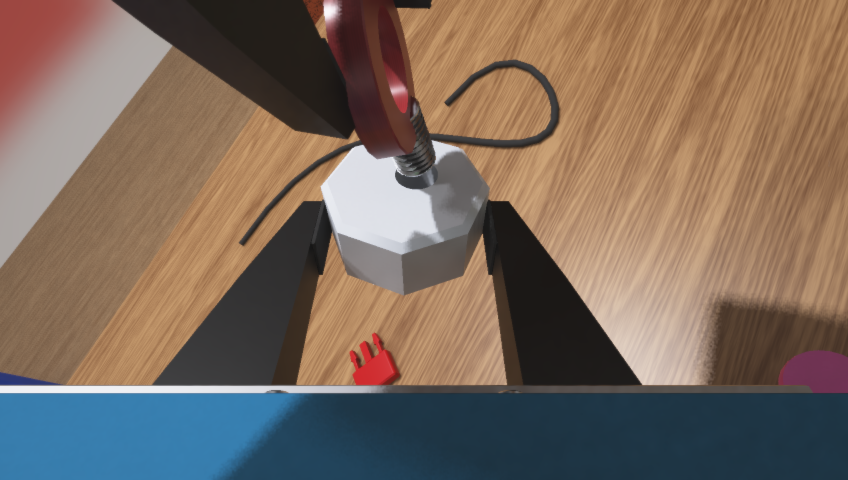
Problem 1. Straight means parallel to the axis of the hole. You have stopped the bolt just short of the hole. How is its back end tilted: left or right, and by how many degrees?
Left, 14°
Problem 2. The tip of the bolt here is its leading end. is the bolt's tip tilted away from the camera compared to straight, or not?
yes
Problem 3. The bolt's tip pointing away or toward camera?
away
